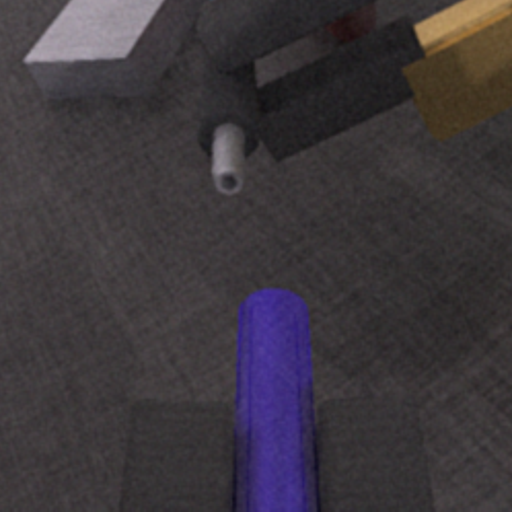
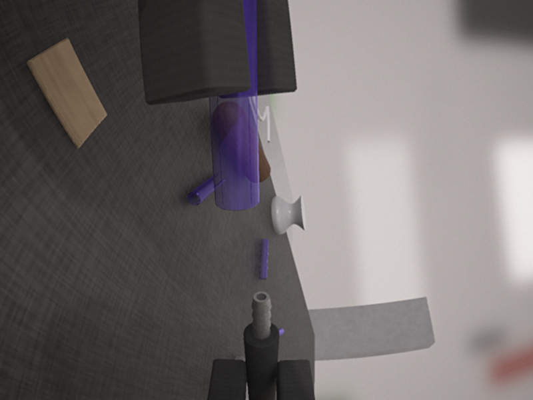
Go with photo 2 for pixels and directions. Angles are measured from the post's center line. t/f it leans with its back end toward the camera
false
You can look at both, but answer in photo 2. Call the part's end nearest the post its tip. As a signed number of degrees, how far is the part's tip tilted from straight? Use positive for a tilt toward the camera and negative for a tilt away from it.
+3.2°
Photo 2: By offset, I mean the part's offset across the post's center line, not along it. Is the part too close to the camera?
Yes.
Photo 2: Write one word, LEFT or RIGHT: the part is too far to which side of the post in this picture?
LEFT
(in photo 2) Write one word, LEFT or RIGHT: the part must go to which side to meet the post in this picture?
RIGHT
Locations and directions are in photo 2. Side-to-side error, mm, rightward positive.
-4 mm
